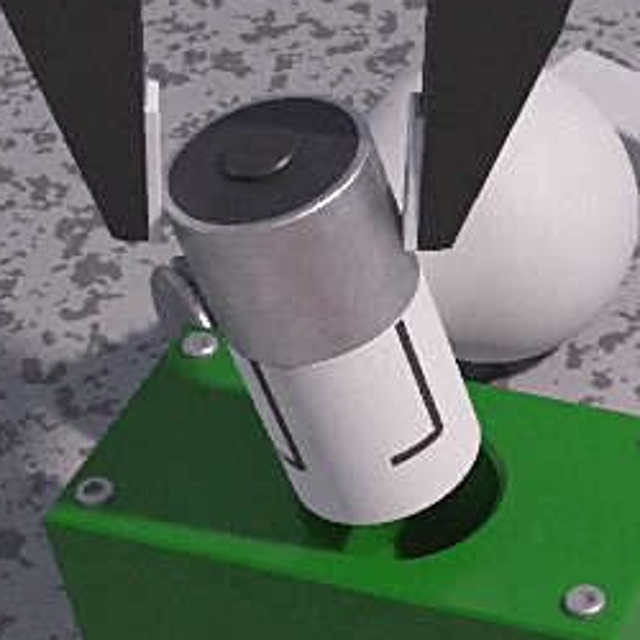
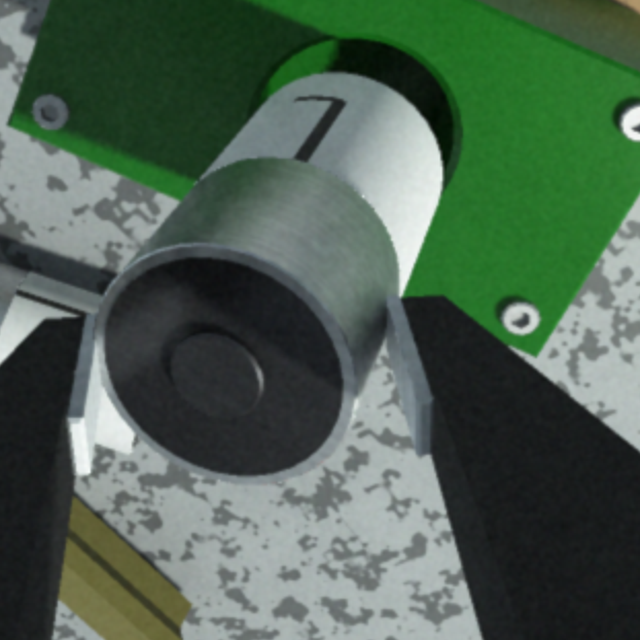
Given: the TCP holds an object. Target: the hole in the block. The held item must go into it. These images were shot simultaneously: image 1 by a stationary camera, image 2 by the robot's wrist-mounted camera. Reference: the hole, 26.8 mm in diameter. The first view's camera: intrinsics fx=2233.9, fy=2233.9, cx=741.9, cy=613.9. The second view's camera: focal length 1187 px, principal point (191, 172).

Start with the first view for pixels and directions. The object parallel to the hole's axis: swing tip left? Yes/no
yes
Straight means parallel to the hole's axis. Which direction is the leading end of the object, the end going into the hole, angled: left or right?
right
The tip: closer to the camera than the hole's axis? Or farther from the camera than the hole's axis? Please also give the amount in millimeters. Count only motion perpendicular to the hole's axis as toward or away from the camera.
closer, 1 mm
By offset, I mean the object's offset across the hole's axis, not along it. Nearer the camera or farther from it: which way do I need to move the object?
Farther from it.
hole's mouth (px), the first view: (400, 484)
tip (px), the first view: (386, 455)
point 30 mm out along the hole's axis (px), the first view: (372, 315)
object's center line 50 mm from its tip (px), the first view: (263, 158)
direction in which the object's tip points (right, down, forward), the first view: [0.17, 0.64, 0.75]
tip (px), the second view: (341, 167)
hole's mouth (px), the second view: (352, 136)
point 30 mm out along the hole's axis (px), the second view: (339, 233)
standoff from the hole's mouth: 7 mm
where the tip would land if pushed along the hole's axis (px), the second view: (344, 147)
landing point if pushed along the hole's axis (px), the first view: (393, 493)
